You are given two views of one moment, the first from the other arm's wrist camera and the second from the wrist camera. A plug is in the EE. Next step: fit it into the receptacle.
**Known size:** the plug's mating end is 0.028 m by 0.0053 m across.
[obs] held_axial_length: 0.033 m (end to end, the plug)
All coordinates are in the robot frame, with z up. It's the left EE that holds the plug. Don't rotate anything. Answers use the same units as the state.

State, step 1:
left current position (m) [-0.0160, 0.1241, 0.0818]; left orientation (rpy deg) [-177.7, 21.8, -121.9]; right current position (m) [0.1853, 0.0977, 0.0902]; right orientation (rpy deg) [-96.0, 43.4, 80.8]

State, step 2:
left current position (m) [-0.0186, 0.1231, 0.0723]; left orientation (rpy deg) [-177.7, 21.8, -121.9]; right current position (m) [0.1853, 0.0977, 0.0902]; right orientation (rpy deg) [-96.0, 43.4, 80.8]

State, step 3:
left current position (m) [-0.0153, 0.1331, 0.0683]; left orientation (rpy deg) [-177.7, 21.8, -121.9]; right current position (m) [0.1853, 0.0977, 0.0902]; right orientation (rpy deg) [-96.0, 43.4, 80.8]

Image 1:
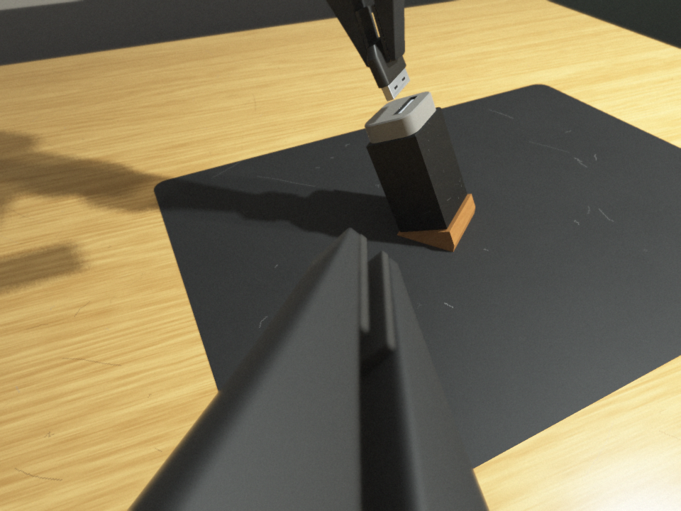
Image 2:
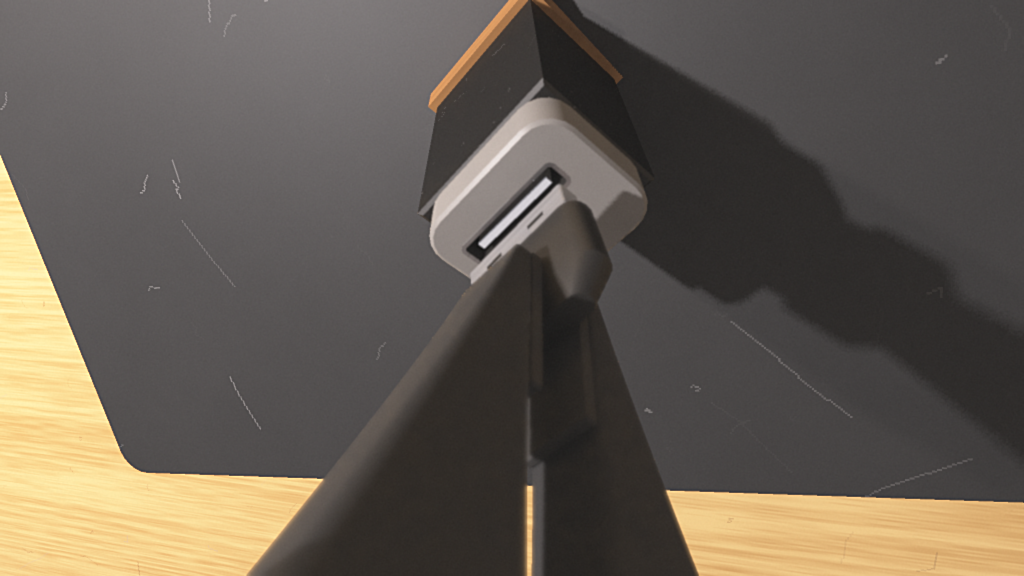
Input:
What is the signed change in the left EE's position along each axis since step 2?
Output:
[0.0033, 0.0100, -0.0040]
